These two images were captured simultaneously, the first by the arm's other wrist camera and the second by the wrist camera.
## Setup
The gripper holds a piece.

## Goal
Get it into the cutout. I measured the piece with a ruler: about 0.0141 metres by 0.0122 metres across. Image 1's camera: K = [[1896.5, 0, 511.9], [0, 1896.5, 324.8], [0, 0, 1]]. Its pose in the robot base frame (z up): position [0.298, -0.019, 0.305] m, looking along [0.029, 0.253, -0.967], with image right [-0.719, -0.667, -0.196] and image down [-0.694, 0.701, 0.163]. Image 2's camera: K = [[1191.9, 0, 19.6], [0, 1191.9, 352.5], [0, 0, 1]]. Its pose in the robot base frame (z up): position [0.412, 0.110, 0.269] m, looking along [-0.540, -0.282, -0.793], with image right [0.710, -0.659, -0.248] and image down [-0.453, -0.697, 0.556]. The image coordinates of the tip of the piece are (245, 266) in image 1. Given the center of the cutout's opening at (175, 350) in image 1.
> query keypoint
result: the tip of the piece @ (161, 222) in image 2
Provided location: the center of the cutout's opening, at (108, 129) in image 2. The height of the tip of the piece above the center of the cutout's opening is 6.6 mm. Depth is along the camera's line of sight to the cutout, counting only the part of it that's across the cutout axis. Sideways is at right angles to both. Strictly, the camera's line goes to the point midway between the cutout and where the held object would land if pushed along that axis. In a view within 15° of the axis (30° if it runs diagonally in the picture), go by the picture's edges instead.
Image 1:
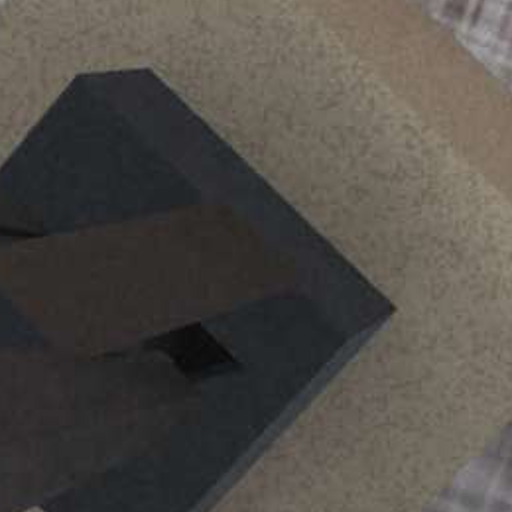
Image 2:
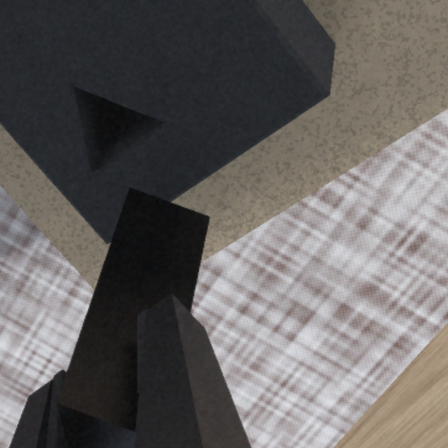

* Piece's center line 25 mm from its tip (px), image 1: (160, 291)
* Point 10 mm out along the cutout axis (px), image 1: (144, 365)
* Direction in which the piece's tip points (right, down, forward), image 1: [0.22, -0.14, 0.97]
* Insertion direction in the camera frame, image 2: [0.25, -0.56, 0.79]
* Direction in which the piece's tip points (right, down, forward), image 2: [0.22, -0.54, 0.81]
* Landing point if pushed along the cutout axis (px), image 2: (167, 204)
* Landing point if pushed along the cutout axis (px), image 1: (263, 259)
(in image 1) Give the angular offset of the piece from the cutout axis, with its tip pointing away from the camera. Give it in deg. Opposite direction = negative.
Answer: -1
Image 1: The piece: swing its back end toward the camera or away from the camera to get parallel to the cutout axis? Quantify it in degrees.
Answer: 1° toward
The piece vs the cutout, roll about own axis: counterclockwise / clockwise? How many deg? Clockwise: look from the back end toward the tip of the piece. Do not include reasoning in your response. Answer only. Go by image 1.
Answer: 1° counterclockwise
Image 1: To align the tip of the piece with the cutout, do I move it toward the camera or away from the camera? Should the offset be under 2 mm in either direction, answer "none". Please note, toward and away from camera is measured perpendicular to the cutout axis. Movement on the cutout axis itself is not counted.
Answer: Away
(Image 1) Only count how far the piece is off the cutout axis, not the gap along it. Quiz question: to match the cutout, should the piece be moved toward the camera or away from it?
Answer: Away from it
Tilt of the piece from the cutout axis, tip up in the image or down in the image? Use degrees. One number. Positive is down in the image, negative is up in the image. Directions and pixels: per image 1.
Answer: 2
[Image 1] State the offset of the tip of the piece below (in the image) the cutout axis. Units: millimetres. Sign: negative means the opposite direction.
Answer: -5.8
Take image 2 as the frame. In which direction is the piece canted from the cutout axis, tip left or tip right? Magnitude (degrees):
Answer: 1° left
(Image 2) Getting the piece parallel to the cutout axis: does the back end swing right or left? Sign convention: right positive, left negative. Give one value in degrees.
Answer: -1
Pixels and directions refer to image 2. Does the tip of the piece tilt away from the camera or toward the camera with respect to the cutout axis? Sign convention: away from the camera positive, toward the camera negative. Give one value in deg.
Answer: 2
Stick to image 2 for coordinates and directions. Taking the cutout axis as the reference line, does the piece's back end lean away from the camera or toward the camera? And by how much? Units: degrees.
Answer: 2° toward
